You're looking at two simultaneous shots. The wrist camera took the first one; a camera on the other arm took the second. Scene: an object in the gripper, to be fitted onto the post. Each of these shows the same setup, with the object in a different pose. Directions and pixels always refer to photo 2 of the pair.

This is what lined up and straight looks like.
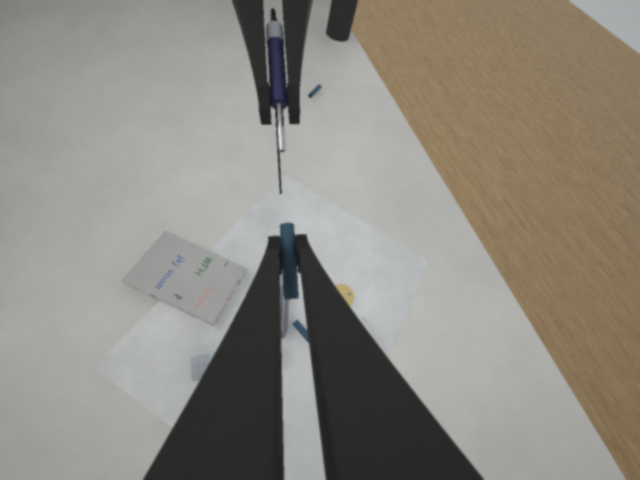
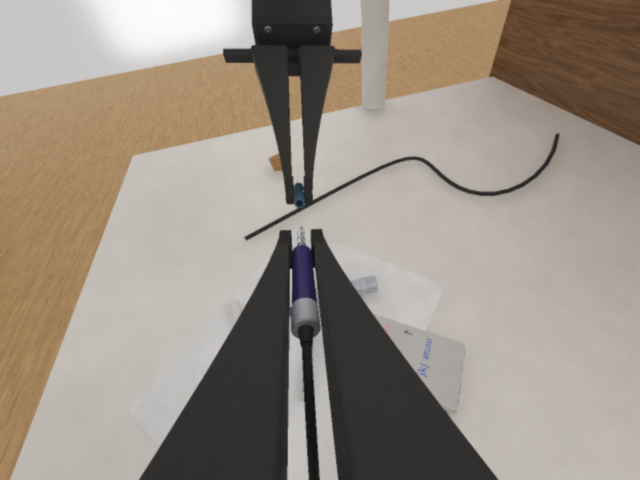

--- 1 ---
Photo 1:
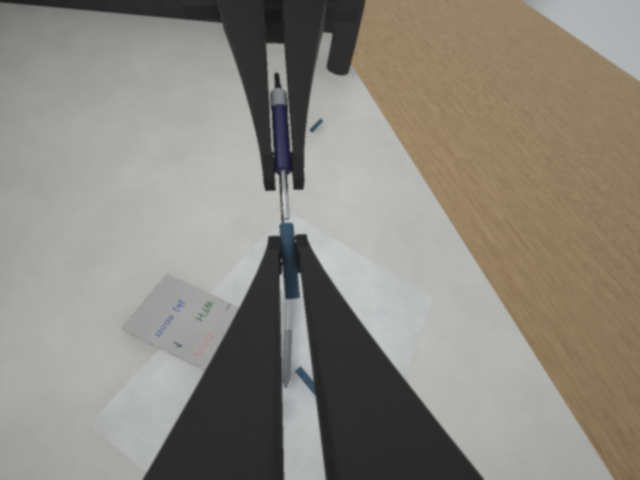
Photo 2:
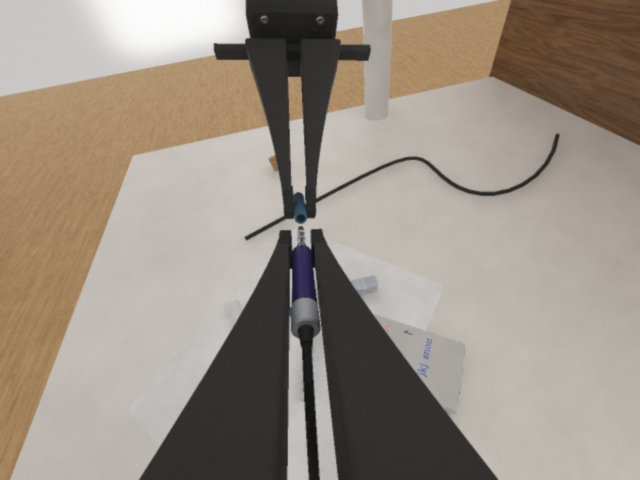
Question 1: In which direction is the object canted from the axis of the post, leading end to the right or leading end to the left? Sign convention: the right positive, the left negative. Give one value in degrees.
1.2
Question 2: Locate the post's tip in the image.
x=300, y=228
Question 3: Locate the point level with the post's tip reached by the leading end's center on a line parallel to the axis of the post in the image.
x=300, y=221
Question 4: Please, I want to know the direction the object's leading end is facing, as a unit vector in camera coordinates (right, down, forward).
[0.10, 0.46, -0.88]

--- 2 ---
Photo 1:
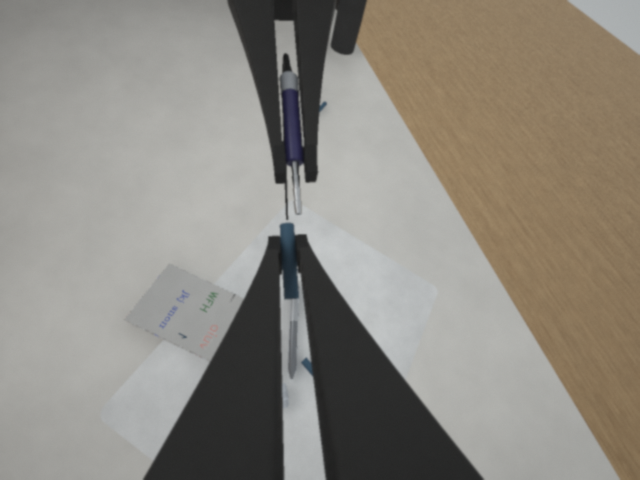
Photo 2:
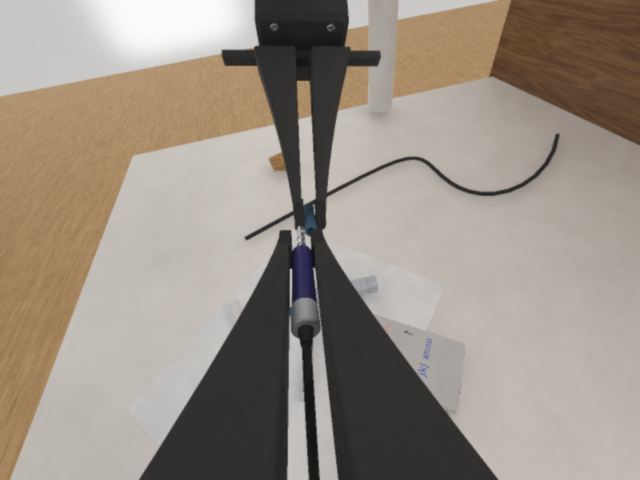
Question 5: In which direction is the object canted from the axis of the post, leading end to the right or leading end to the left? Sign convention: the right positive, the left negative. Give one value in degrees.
0.0
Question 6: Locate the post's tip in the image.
x=300, y=228
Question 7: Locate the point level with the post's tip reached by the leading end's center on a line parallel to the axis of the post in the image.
x=311, y=234
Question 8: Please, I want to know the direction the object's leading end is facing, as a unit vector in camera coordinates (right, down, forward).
[0.08, 0.47, -0.88]

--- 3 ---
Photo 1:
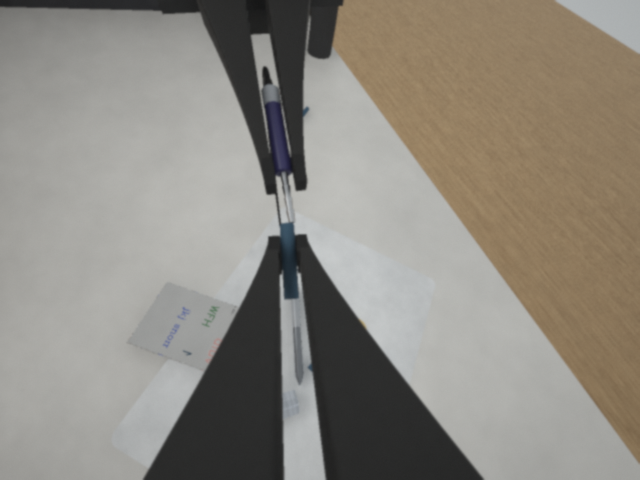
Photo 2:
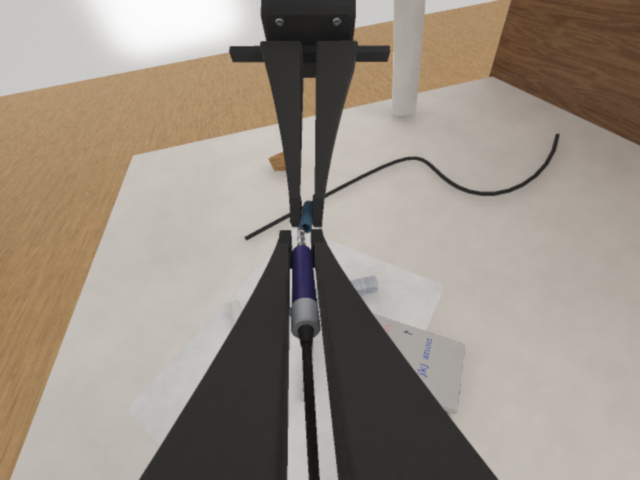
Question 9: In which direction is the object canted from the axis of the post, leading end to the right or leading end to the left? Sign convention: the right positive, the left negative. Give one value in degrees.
-5.3
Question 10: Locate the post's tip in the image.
x=300, y=228
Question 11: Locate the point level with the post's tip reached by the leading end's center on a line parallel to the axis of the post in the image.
x=305, y=228
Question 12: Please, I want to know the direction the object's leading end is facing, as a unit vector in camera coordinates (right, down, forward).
[-0.01, 0.46, -0.89]
